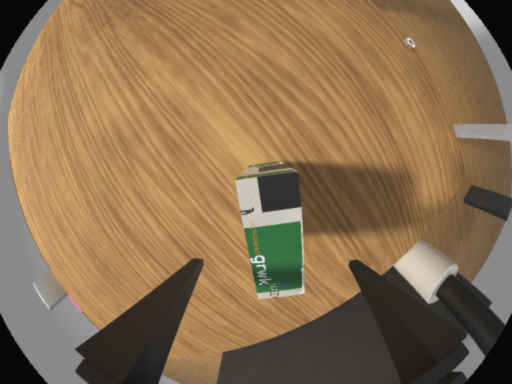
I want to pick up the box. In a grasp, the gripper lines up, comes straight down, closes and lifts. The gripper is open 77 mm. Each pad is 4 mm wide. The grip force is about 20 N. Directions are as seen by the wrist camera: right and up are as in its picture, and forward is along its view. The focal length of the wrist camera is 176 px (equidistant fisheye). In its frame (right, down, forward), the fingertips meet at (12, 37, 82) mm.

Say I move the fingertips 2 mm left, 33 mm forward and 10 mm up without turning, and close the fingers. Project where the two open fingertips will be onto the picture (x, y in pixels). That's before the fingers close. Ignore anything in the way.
(213, 229) and (325, 232)

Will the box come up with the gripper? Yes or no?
Yes
